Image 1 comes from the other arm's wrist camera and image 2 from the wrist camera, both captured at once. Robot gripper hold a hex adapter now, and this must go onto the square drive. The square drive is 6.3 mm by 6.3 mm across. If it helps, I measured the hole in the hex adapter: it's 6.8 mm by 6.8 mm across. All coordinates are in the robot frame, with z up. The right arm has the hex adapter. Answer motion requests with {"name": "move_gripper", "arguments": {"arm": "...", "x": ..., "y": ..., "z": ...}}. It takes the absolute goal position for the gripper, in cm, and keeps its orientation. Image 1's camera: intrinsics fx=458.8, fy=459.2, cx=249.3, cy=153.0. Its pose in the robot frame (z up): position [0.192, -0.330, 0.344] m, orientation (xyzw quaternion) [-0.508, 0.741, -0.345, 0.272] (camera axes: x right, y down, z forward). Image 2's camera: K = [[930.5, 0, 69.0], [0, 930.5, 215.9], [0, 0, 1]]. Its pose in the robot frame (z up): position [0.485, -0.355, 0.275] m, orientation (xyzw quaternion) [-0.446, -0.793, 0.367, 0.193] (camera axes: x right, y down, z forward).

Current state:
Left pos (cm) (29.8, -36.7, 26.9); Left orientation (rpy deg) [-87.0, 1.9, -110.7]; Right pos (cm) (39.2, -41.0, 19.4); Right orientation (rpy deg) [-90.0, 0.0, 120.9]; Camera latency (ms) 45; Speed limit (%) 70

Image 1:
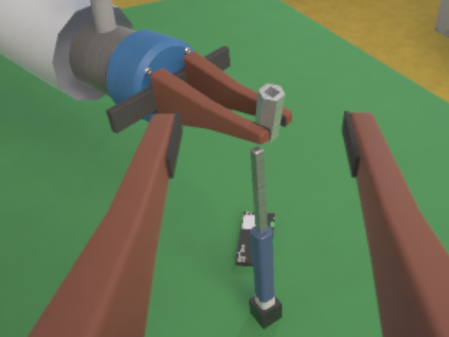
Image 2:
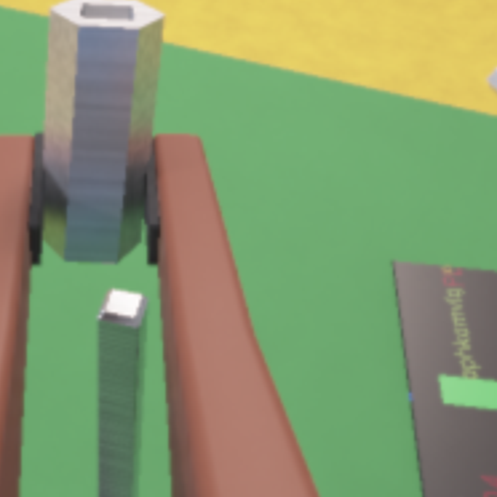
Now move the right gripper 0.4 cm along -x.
{"name": "move_gripper", "arguments": {"arm": "right", "x": 38.8, "y": -41.0, "z": 19.4}}

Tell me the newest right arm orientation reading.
[-90.0, 0.0, 120.9]
